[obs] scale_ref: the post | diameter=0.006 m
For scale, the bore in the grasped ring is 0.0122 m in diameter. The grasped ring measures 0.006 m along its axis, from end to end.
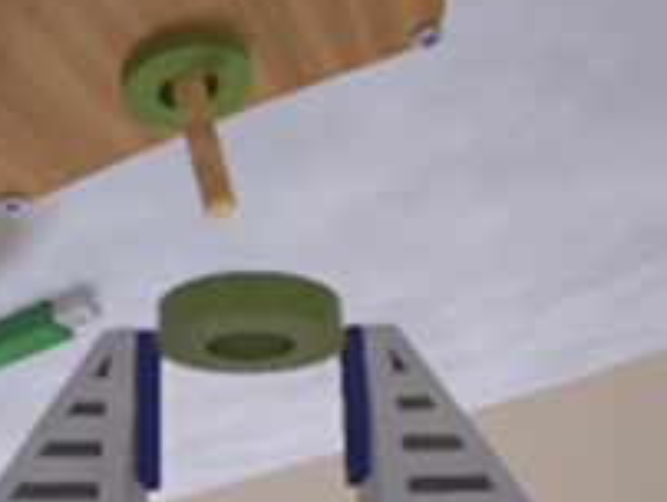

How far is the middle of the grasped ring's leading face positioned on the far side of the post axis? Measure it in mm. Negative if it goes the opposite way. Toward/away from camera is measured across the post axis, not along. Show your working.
Leading end at (249,307), post at (221,212)
Gap along the axis ≈ 26.6 mm
Pushed straight on, it lands at (206,148)
Its miss has a component of 66.1 px closer to the camera
Scale that way ≈ 3.19 px/mm
Offset = 66.1 / 3.19 = 20.7 mm
=> -20.7
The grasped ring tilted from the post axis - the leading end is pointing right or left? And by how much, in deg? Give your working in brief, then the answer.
Leading end at (249,307)
10 mm back along its center line: (250,378)
If it were straight, that would be at (268,376)
The difference has a component of 17.2 px left
At about 7.66 px/mm, that's 17.2 / 7.66 = 2.2 mm
Its rear end leans asin(2.2 / 10) = 13° that way, so its leading end points right
=> 13 deg right
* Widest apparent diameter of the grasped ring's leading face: 186 px
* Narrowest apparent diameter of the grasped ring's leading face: 69 px
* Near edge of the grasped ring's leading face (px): (239,269)
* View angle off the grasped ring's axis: 68 deg
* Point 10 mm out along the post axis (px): (235,263)
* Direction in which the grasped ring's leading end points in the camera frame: [-0.02, -0.97, 0.25]
